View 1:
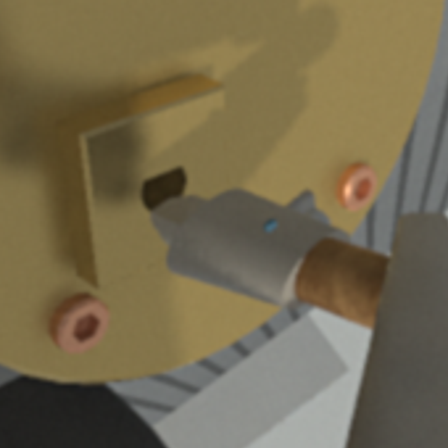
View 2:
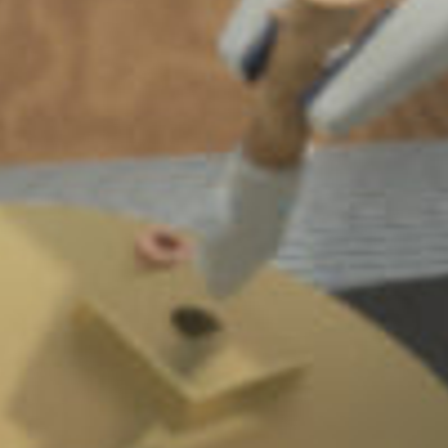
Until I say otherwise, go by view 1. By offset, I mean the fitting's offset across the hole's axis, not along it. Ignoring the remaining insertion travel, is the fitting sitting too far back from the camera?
No.

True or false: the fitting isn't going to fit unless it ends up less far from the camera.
False

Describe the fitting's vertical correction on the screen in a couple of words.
Move it up

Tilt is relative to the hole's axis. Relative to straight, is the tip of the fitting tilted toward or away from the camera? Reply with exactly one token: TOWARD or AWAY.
TOWARD

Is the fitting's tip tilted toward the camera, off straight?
Yes.

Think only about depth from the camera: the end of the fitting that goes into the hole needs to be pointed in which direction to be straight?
Away from the camera

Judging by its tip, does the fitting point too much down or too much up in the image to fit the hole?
down

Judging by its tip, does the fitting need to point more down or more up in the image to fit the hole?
up

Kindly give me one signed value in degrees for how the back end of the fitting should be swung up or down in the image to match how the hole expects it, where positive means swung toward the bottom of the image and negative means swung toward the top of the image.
+8°

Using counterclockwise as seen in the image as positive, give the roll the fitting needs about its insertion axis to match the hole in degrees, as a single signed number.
-7

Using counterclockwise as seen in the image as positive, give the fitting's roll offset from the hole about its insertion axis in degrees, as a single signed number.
7

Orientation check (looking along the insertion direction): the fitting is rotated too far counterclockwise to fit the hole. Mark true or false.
True
